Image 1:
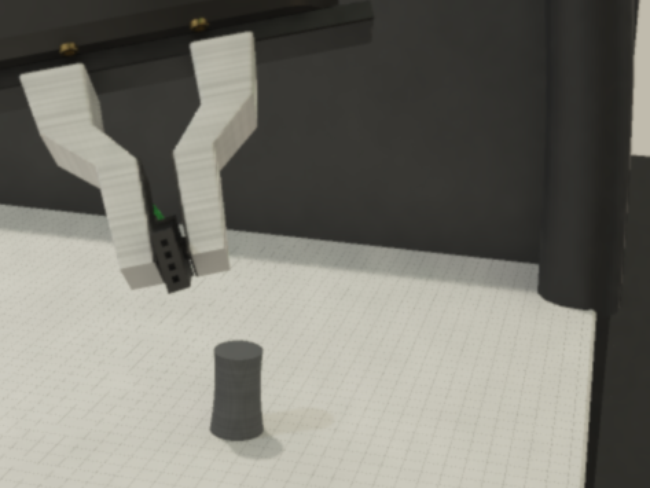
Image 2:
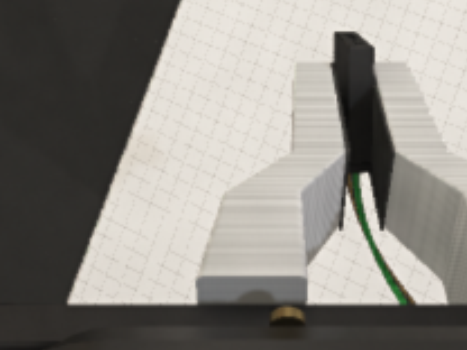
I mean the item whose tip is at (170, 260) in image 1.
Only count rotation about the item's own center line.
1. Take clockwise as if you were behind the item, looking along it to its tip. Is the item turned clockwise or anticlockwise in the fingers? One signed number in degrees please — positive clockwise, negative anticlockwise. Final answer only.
6
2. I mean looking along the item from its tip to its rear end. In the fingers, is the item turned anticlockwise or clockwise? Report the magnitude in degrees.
anticlockwise, 6°
